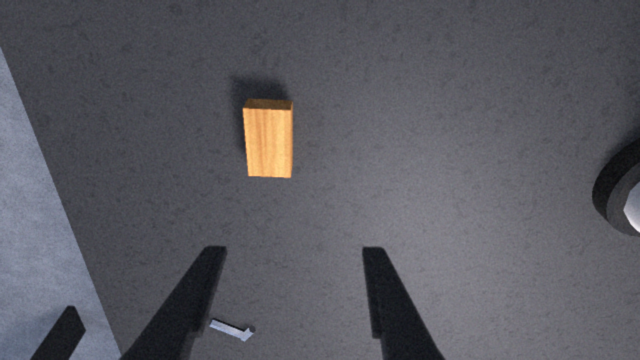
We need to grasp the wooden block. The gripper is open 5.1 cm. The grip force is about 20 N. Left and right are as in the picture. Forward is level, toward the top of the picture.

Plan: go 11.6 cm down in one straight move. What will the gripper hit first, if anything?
The wooden block
